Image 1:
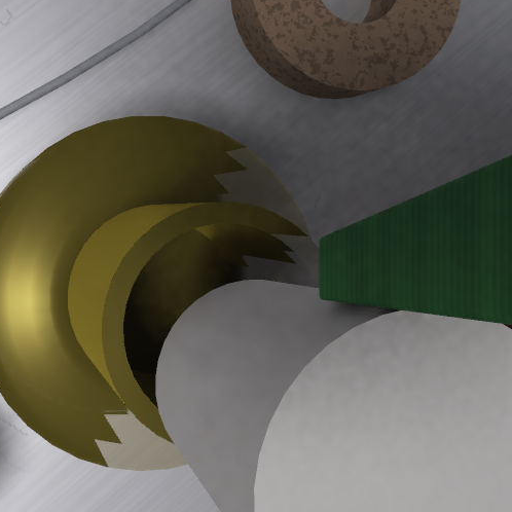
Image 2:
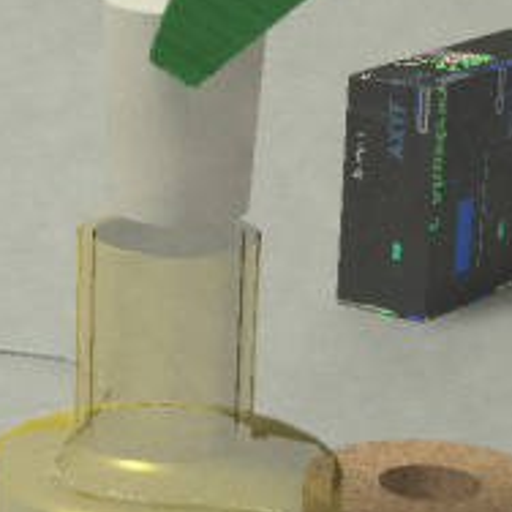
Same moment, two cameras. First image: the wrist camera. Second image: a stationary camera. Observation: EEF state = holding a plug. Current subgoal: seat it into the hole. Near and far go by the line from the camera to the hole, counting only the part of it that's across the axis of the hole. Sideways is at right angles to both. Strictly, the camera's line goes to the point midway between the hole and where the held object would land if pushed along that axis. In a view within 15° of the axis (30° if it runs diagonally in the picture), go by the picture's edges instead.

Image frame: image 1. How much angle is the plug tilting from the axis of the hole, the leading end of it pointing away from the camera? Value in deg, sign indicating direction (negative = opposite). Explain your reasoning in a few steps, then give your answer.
Leading end at [254, 380]
30 mm back along its center line: [386, 463]
If it were straight, that would be at [382, 458]
The difference has a component of 6.4 px away from the camera
At about 11.46 px/mm, that's 6.4 / 11.46 = 0.6 mm
Its rear end leans asin(0.6 / 30) = 1° that way, so its leading end points towards the camera
=> -1

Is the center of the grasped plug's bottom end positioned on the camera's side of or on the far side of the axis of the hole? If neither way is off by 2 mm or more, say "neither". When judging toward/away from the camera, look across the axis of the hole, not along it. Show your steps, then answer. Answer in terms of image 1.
Image 1: leading end at [254, 380], hole at [225, 327]
Image 2: leading end at [177, 206], hole at [168, 233]
Let g be the gap along the axis, d the offset away from image 1's camera, and s the offset downward in image 1
s ≈ 4.1 mm
In image 1 it looks 5.5 mm out along the axis: 0.34 g + 0.94 d - 0.06 s = 5.5
In image 2 it looks 4.6 mm out along the axis: 0.96 g - 0.13 d - 0.24 s = 4.6
Solving: g = 6.3 mm, d = 3.8 mm
=> Far side

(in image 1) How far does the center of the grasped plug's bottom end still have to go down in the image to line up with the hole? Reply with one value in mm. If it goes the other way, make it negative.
-4.1
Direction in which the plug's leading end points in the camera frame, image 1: [-0.17, -0.01, 0.99]
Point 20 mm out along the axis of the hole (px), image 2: [172, 120]
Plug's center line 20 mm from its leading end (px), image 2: [182, 92]
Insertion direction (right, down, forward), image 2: [0.03, 0.94, 0.33]
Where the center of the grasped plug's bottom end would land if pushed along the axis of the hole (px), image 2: [176, 242]
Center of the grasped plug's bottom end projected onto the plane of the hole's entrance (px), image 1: [236, 370]

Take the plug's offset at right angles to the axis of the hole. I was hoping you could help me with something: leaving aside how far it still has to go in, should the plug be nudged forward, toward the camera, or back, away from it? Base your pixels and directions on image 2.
back

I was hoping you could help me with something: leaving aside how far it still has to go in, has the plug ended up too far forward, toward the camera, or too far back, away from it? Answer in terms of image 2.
forward
